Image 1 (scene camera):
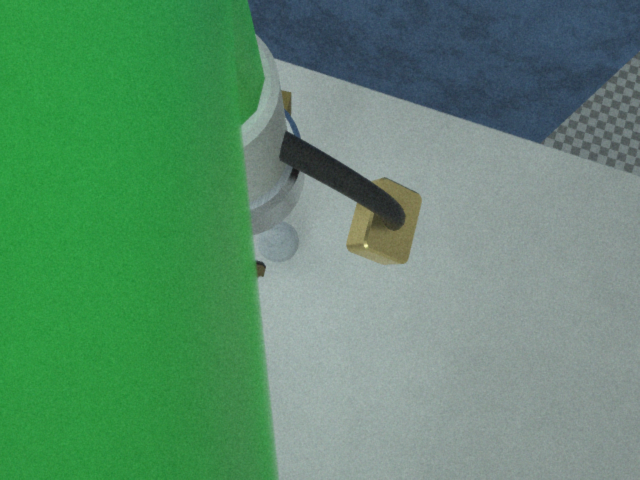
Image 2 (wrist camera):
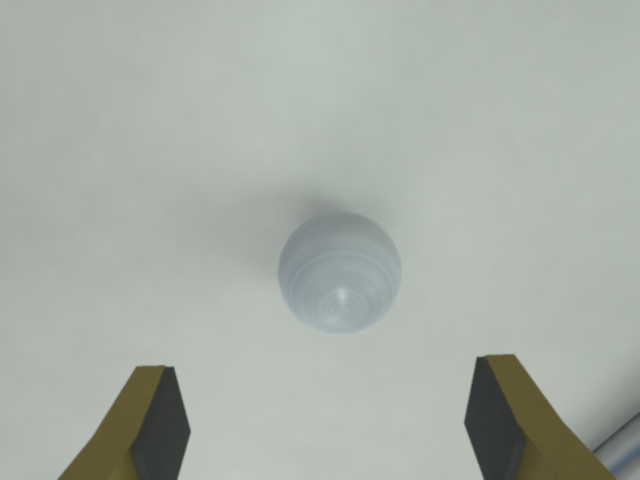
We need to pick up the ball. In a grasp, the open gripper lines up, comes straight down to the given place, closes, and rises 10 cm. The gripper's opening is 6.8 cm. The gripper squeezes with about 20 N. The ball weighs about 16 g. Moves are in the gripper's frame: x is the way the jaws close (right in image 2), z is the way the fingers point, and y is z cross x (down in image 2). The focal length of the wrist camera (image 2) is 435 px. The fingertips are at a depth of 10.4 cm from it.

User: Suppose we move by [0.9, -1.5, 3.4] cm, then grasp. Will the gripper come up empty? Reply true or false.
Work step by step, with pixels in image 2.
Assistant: Open fingertips: [235, 266] and [469, 258]
Their height above the table: 2.1 cm
Way in: clear.
The fingers overlap it by 1.6 cm from their tips.
Width at the pads: 3.6 cm
Once gripped, the pads press on it about 10° from head-on.
Weight: about 16 g
Center of mass: [339, 272], 0.5 cm horizontally from the middle of where it's gripped
The pads can hold that.
Answer: false

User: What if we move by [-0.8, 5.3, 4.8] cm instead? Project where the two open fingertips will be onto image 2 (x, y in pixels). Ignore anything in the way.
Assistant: [219, 394] and [391, 388]

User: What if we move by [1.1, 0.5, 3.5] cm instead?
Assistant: [249, 320] and [465, 313]
